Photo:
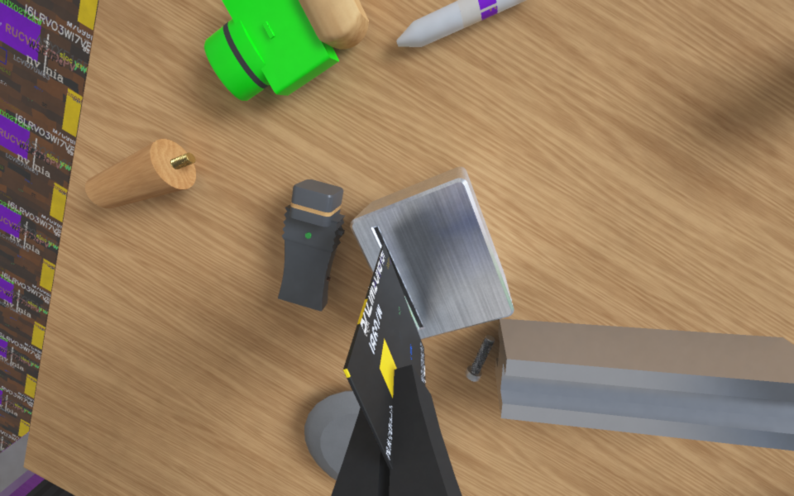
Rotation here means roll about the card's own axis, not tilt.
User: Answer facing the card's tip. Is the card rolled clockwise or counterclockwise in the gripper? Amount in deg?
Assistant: 3 deg counterclockwise
